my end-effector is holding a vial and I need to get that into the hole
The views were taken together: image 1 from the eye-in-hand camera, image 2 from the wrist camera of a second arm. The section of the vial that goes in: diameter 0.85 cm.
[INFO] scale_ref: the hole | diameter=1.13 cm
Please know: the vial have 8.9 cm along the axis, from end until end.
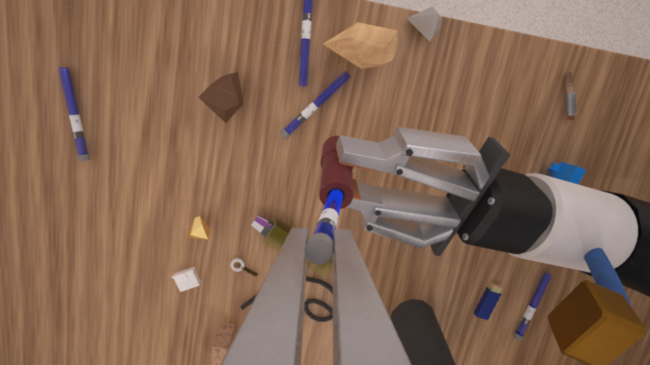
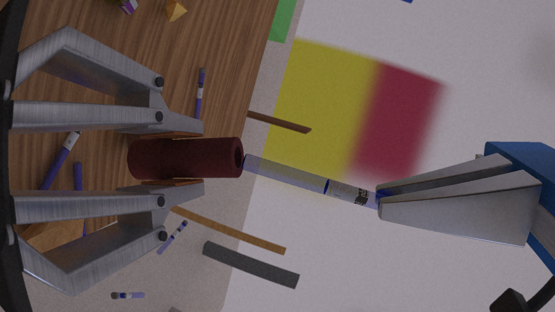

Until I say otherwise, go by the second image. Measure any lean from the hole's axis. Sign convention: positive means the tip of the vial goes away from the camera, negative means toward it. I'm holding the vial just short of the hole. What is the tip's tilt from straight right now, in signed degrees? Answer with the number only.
-10
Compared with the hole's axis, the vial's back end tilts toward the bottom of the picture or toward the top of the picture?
down
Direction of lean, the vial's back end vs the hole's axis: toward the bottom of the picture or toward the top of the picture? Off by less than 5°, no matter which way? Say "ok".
down
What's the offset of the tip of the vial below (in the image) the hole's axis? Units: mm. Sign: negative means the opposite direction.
2
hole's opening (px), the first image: (336, 196)
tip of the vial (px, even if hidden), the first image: (336, 195)
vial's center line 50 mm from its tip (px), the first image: (328, 220)
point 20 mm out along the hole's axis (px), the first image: (335, 216)
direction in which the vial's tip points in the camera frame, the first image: [0.10, -0.19, 0.98]
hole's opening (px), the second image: (238, 157)
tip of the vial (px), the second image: (243, 161)
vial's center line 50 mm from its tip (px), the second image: (337, 189)
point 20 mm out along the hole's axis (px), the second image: (277, 156)
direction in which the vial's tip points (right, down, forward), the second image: [-0.96, -0.30, 0.00]
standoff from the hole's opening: 3 mm
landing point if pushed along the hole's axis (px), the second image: (238, 161)
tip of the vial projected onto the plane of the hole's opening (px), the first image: (336, 193)
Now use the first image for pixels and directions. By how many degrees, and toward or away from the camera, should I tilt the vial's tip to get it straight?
21 degrees, toward the camera.
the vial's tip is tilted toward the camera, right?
no
